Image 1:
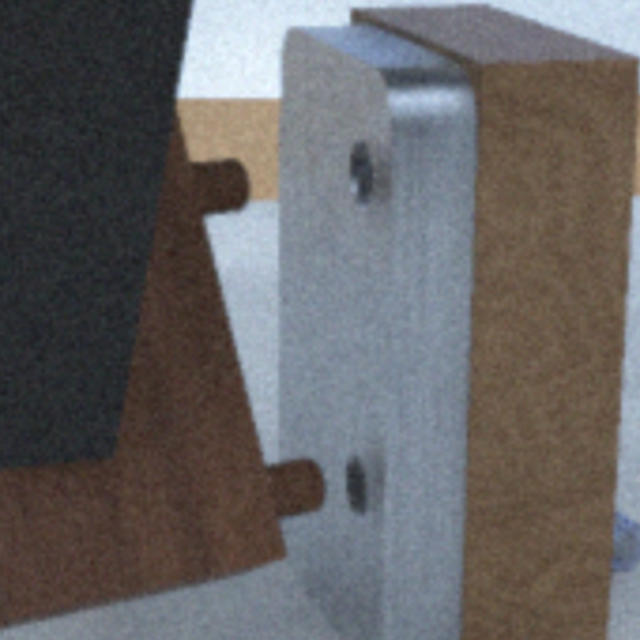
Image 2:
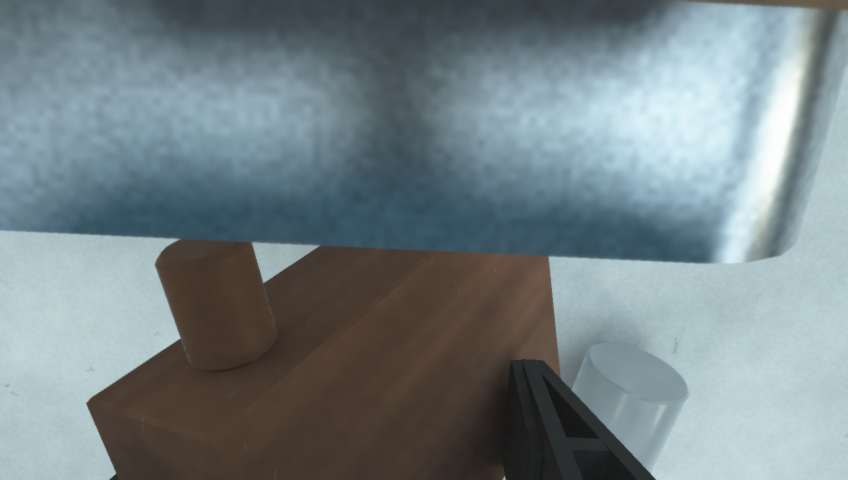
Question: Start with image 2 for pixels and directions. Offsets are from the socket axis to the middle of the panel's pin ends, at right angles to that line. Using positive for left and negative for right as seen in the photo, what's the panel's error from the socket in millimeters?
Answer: +16.4 mm

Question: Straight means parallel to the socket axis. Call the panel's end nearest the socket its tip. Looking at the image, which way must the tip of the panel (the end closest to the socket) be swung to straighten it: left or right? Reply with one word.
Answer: right

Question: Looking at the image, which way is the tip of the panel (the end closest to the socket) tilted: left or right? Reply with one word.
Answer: left

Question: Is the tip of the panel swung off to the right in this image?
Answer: No.

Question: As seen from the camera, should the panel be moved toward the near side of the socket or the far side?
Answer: near
